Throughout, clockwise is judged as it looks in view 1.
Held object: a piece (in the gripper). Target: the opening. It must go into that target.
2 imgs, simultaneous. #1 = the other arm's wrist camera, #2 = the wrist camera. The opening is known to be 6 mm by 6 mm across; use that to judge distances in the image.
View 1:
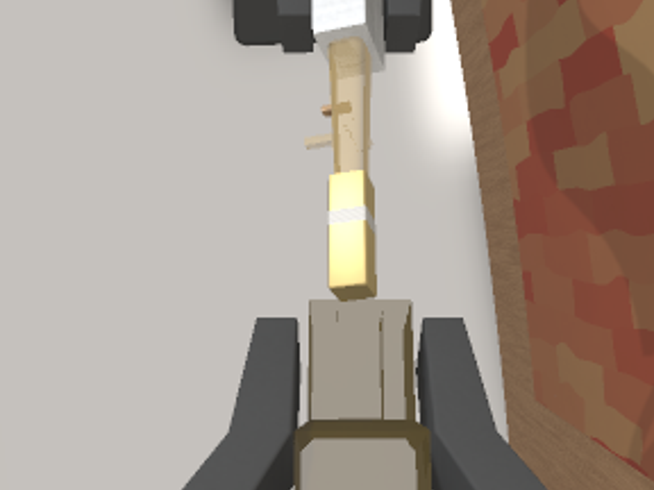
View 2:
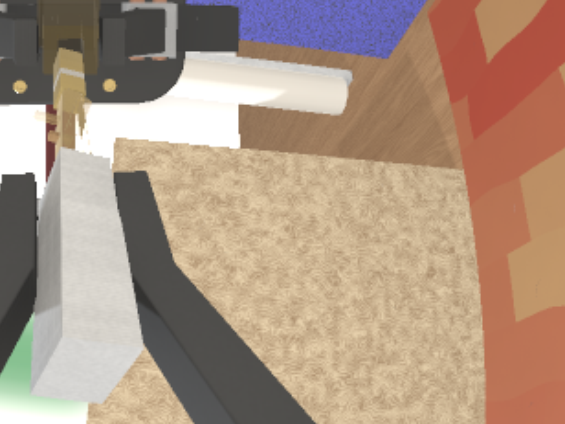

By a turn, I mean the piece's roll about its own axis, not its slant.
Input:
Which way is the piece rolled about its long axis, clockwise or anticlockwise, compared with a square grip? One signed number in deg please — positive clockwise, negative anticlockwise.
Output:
-17

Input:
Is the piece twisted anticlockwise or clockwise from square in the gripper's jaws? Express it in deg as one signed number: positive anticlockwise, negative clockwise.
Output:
+17

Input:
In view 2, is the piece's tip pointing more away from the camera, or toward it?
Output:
away
